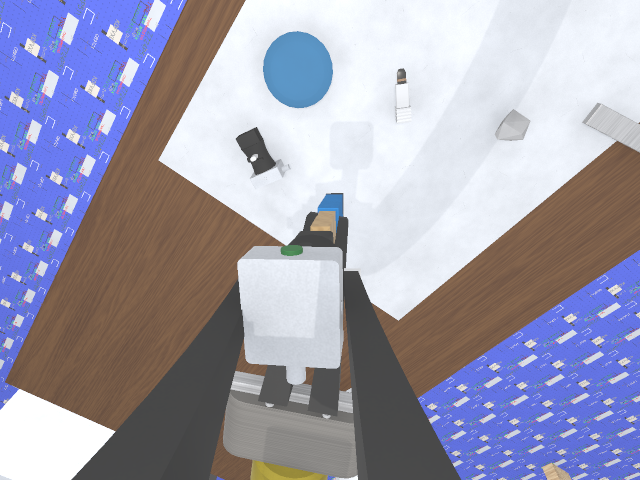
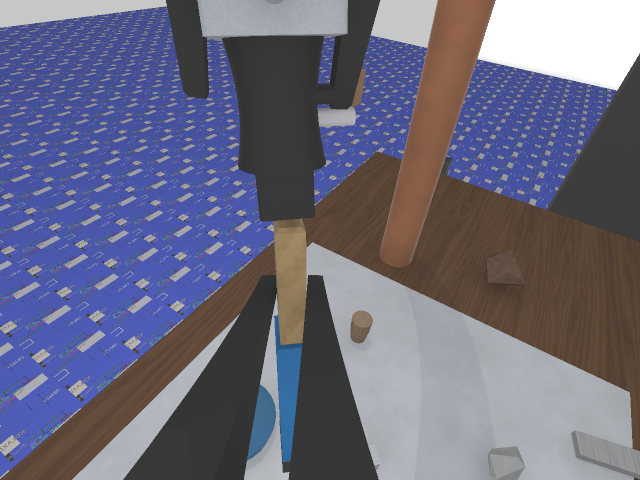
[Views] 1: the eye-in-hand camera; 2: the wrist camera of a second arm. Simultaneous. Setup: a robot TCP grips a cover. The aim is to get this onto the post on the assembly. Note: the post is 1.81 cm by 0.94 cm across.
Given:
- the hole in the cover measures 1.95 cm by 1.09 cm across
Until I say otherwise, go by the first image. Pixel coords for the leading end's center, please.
(316, 256)
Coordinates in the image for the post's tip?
(320, 245)
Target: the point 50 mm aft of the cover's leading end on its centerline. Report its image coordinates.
(295, 302)
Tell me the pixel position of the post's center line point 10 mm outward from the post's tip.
(318, 251)
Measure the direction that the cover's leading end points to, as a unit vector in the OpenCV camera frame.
[0.13, -0.27, 0.95]
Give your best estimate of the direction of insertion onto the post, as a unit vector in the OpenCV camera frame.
[0.10, -0.25, 0.96]
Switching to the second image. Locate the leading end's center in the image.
(285, 204)
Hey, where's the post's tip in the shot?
(288, 218)
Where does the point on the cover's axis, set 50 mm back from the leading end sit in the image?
(272, 16)
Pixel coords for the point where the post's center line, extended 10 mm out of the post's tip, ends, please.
(287, 188)
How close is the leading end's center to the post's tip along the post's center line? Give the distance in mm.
6.0 mm
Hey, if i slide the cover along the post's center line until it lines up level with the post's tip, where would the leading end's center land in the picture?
(285, 222)
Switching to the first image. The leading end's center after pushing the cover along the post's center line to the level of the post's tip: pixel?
(318, 252)
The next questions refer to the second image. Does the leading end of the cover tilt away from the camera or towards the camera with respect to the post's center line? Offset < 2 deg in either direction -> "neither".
neither
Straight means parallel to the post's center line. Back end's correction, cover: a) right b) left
a
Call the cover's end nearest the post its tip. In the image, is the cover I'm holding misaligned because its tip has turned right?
Yes
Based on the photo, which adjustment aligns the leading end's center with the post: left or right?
Right
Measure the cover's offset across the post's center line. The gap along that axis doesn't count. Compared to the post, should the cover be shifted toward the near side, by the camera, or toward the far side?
Toward the far side, 3.5 mm.
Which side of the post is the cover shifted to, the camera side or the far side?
The camera side, 3.5 mm.
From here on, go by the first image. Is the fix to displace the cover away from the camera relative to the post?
No
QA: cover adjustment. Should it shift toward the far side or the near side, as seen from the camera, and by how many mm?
Near side, 3.6 mm
